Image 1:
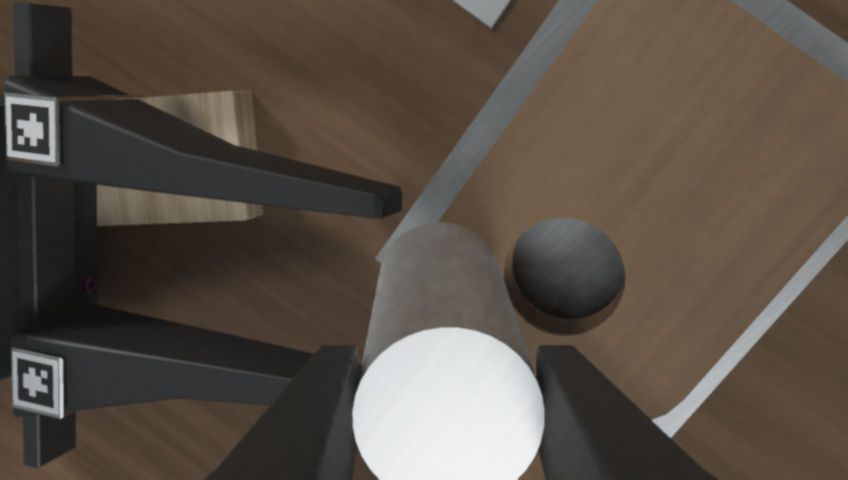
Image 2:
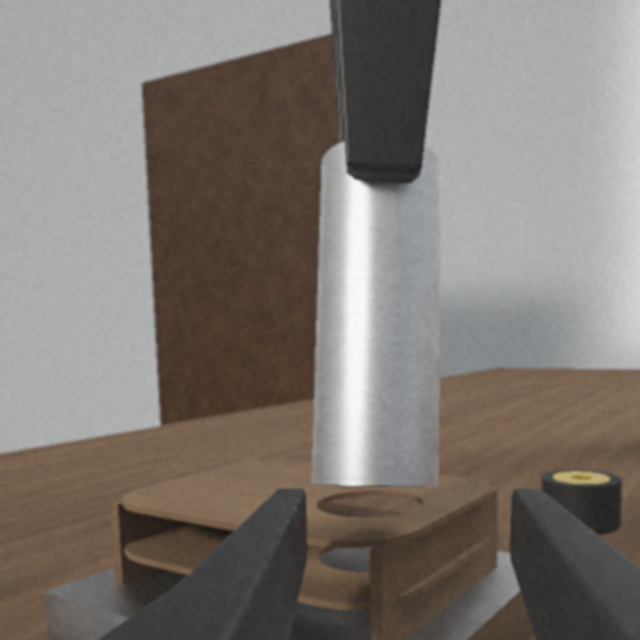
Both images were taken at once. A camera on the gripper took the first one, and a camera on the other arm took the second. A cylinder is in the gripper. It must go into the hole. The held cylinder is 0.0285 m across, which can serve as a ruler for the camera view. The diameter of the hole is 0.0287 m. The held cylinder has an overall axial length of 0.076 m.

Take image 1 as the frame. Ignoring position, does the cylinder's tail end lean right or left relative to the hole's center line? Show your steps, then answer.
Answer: Tip at [440, 282]
50 mm back along its center line: [444, 357]
If it were straight, that would be at [379, 341]
The difference has a component of 63.4 px right
At about 5.45 px/mm, that's 63.4 / 5.45 = 11.6 mm
Its tail end leans asin(11.6 / 50) = 13° that way, so its tip points left
=> Right
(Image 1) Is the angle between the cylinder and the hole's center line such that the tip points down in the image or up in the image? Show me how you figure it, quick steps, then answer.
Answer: Tip at [440, 282]
50 mm back along its center line: [444, 357]
If it were straight, that would be at [379, 341]
The difference has a component of 14.1 px down in the image
At about 5.41 px/mm, that's 14.1 / 5.41 = 2.6 mm
Its tail end leans asin(2.6 / 50) = 3° that way, so its tip points up in the image
=> Up
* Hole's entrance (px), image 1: [563, 277]
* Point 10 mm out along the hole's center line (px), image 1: [559, 286]
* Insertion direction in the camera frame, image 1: [0.23, -0.16, 0.96]
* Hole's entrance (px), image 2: [370, 502]
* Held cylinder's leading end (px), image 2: [375, 485]
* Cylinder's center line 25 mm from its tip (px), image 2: [377, 376]
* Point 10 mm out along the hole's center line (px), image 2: [369, 466]
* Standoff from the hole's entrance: 11.0 mm
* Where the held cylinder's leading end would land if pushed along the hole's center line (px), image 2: [376, 533]
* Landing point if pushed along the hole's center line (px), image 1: [449, 272]
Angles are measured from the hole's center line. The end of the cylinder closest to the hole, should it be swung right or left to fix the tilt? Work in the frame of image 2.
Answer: It should be swung right.
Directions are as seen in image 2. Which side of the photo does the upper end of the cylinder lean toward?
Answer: The right.
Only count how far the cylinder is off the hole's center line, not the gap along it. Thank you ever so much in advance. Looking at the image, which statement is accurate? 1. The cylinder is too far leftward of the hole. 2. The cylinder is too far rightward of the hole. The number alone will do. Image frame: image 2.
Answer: 2
